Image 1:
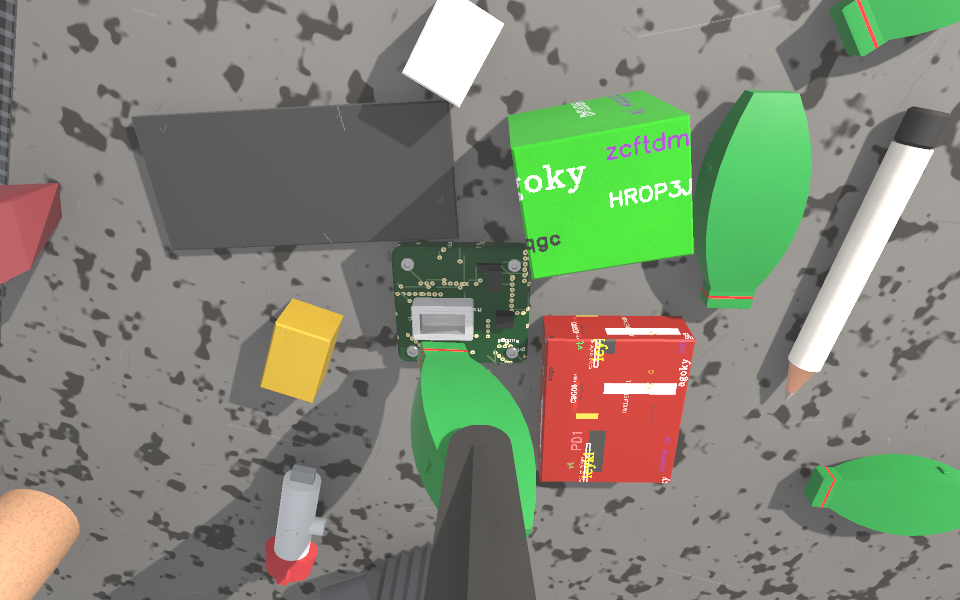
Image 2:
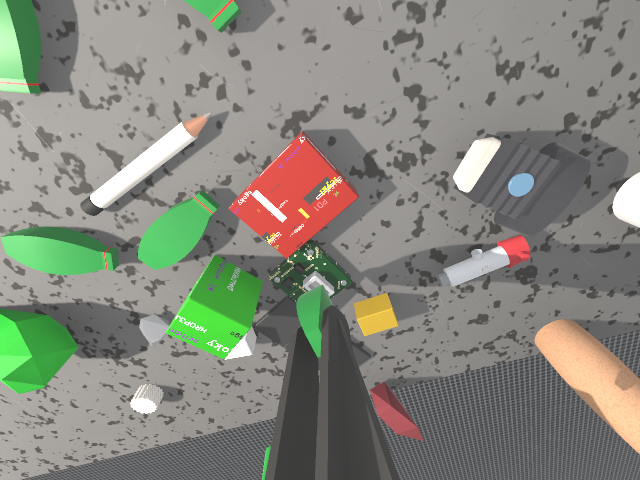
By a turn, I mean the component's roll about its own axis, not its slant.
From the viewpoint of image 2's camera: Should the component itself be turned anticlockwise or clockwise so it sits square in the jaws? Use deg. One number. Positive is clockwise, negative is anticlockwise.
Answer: -14
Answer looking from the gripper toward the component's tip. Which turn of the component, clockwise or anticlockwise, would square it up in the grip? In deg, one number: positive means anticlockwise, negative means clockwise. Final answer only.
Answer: 14
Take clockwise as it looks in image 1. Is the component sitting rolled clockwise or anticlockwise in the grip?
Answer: Clockwise
